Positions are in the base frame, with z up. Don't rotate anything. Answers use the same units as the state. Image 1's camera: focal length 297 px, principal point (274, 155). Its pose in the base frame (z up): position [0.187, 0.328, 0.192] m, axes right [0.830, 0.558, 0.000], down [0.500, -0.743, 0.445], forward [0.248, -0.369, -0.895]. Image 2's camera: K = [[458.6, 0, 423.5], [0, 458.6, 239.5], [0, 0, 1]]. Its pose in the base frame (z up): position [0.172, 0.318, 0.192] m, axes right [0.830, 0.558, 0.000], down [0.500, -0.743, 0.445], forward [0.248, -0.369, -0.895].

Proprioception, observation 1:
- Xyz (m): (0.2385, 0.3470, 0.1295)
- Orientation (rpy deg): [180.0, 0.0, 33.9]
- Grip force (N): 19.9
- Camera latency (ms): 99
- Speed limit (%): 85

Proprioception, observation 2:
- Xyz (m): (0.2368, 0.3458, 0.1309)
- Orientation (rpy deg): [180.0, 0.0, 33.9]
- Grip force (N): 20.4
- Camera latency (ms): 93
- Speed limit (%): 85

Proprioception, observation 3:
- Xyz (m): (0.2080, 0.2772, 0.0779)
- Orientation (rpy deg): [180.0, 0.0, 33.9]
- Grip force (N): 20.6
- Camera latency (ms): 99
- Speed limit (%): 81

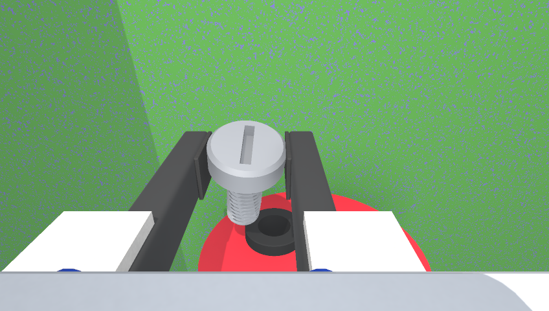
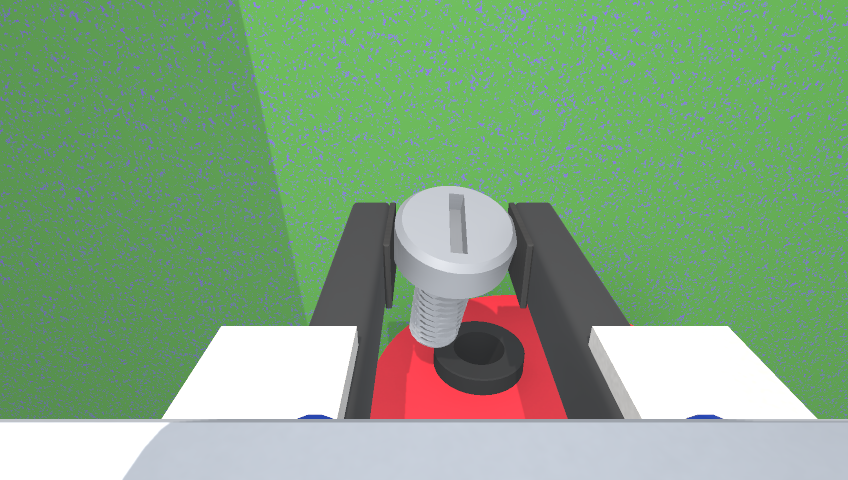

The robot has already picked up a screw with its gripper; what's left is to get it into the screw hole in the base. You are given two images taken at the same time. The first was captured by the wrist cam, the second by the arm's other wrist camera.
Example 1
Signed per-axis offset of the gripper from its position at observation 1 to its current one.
(-0.0305, -0.0698, -0.0516)
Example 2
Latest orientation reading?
[180.0, 0.0, 33.9]
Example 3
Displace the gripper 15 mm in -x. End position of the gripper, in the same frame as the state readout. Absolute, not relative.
(0.1930, 0.2772, 0.0779)
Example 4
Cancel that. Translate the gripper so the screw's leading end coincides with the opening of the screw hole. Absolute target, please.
(0.2260, 0.2772, 0.0757)
